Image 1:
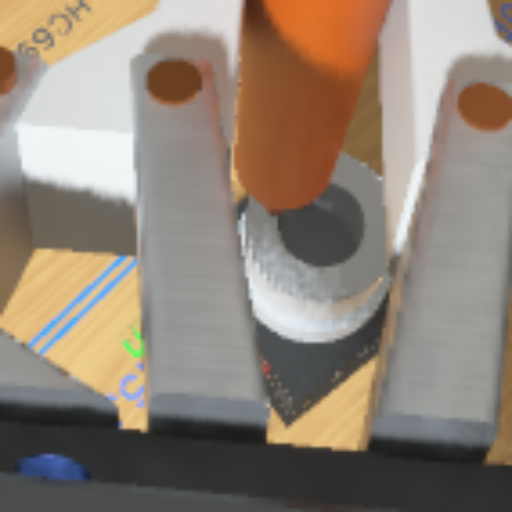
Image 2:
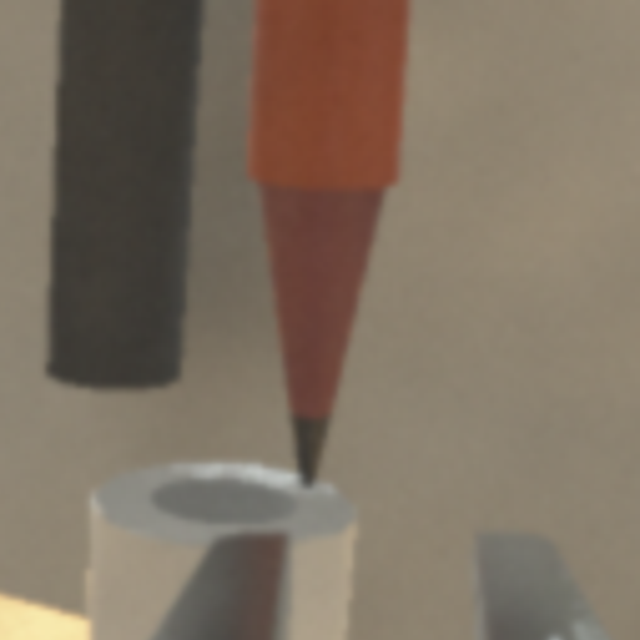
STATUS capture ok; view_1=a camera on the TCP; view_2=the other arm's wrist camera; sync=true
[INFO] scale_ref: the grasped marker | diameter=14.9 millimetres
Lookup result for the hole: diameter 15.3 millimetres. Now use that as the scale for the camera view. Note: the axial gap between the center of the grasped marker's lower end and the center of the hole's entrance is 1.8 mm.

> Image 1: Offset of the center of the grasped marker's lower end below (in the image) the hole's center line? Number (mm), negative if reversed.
-1
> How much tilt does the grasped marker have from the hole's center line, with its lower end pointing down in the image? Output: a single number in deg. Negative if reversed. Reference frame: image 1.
1
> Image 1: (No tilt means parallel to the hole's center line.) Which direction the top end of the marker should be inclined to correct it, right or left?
It should be inclined to the left.
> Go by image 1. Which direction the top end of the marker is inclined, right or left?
It is inclined to the right.
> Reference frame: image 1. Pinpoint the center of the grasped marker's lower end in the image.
(273, 213)
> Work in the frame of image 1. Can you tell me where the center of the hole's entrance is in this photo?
(321, 223)
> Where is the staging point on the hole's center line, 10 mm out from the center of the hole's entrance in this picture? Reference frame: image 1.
(324, 210)
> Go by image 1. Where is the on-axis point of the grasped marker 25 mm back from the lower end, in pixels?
(281, 173)
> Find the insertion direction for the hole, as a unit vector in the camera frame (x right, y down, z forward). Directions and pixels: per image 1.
[0.05, 0.39, 0.92]
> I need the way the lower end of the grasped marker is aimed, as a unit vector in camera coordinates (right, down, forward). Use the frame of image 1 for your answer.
[0.01, 0.41, 0.91]
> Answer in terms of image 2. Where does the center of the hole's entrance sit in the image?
(224, 500)
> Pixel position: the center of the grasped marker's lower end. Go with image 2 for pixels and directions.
(307, 485)
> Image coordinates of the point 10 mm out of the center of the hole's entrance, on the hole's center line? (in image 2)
(229, 406)
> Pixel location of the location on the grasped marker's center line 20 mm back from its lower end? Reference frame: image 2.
(316, 294)
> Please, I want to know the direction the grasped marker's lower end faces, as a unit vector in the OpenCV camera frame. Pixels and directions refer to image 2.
[-0.06, 0.91, 0.40]
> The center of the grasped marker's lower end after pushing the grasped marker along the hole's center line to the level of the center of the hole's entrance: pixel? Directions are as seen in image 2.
(306, 502)
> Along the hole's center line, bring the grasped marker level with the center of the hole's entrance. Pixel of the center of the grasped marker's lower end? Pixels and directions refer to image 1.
(273, 215)
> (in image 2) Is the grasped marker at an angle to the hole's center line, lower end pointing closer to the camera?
no
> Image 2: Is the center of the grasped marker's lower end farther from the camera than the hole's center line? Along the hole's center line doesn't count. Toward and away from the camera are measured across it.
yes
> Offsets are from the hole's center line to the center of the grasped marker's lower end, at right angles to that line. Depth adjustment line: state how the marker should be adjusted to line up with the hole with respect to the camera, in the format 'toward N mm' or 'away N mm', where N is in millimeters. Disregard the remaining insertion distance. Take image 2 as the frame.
toward 1 mm
